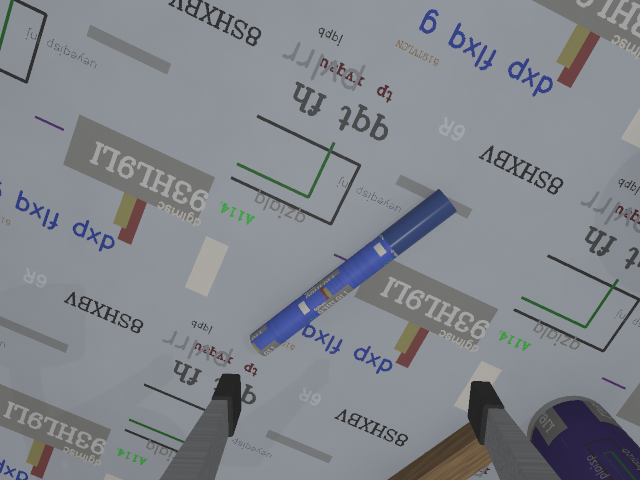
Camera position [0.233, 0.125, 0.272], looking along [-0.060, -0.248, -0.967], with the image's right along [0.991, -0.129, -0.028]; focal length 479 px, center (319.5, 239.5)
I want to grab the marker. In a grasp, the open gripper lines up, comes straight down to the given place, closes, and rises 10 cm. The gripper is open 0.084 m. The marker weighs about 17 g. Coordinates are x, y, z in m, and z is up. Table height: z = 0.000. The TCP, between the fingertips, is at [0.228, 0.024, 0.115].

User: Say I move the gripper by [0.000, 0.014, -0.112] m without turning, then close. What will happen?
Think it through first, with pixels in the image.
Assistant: Open fingertips: [272, 264] and [415, 267]
Their height above the table: 0.003 m
Way in: clear.
The fingers overlap it by 0.013 m from their tips.
Width at the pads: 0.036 m
Once gripped, the pads press on it head-on.
Weight: about 17 g
Center of mass: [349, 275], 0.007 m horizontally from the middle of where it's gripped
The pads can hold that.
Answer: It's held firmly, and lifts cleanly.
